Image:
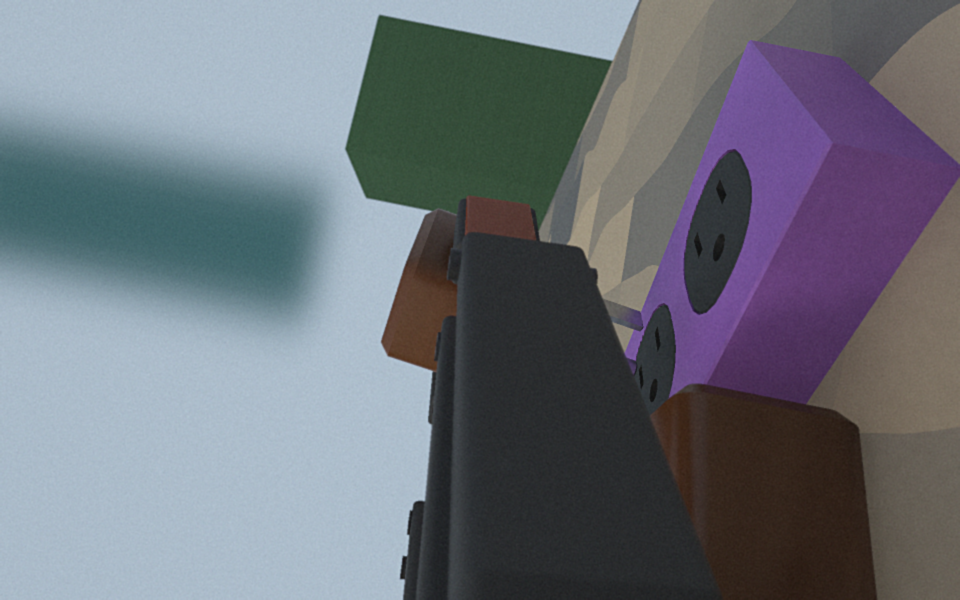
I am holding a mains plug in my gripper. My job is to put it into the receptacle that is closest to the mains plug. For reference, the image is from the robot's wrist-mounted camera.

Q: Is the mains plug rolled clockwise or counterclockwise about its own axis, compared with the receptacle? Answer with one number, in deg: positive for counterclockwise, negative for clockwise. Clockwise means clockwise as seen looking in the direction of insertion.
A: 3

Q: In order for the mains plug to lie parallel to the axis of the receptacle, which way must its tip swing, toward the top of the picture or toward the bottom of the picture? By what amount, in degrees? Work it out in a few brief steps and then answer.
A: Tip at (631, 354)
50 mm back along its center line: (430, 286)
If it were straight, that would be at (423, 313)
The difference has a component of 27.3 px toward the top of the picture
At about 4.3 px/mm, that's 27.3 / 4.3 = 6.3 mm
Its tail end leans asin(6.3 / 50) = 7° that way, so its tip points toward the bottom of the picture
So: Up, 7°

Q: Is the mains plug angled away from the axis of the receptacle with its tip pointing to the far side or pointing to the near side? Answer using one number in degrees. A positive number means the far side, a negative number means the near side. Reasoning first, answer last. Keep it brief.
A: If it were straight, the mains plug would be seen about 76° from end-on
It's seen about 71° from end-on
Its tail end leans 76 - 71 = 5° to the near side, so its tip points to the far side
So: 5
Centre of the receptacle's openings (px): (651, 372)
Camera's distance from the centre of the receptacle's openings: 15.7 cm
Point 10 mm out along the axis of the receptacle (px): (609, 364)
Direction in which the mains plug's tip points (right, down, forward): [0.94, 0.32, 0.09]
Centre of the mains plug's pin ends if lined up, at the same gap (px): (628, 368)
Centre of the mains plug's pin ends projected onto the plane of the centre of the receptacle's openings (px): (653, 359)
